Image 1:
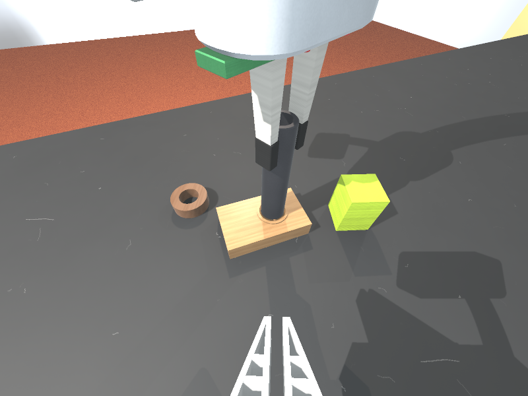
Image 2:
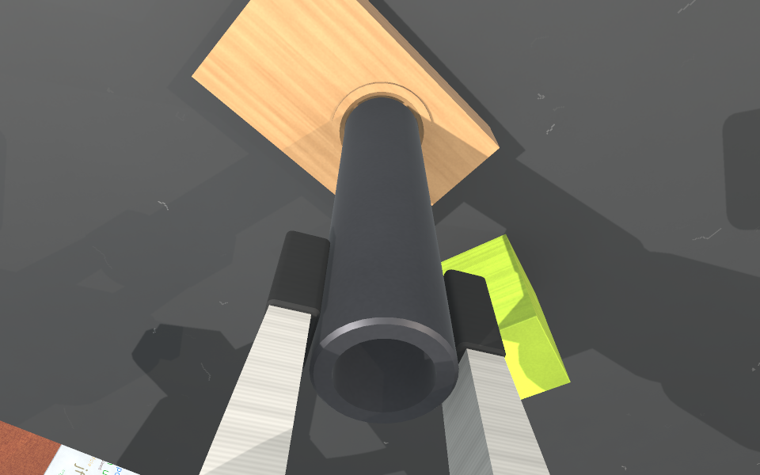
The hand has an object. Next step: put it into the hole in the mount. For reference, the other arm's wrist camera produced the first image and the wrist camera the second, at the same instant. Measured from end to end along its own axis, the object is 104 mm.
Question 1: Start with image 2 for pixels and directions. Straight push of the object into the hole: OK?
Yes. It's lined up and straight, so guide it straight in.
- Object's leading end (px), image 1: [272, 209]
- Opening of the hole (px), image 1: [272, 210]
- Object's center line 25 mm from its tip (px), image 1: [273, 194]
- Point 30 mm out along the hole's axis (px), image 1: [274, 191]
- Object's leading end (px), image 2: [381, 133]
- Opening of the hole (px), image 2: [381, 133]
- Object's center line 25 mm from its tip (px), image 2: [381, 166]
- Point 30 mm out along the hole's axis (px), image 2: [381, 173]
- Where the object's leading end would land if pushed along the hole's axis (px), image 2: [381, 133]
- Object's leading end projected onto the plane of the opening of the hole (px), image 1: [272, 210]
